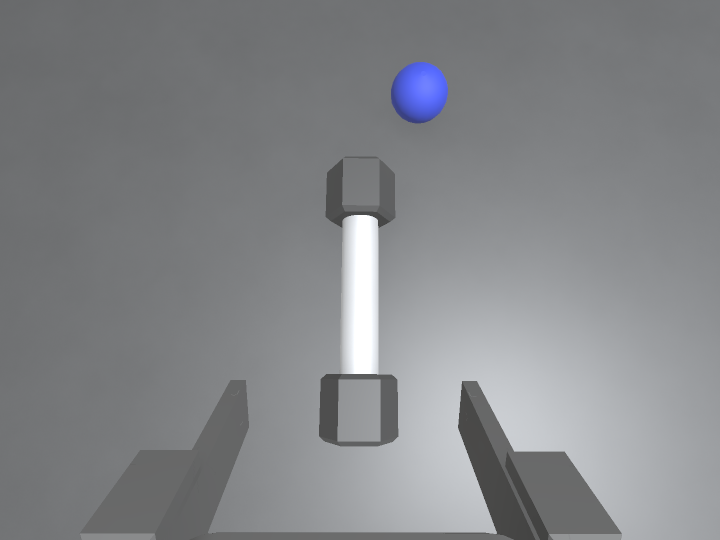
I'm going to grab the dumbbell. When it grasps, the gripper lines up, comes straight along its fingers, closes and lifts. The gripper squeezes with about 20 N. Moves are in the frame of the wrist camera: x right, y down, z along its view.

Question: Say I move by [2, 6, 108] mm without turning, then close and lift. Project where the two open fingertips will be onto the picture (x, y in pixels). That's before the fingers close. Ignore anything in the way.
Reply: [296, 358] and [422, 359]

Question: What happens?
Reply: It swings in the fingers, since they grip too far from its center of mass.

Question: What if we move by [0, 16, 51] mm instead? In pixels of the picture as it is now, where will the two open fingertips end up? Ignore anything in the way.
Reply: [275, 401] and [435, 402]

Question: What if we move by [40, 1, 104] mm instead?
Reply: [356, 352] and [484, 353]
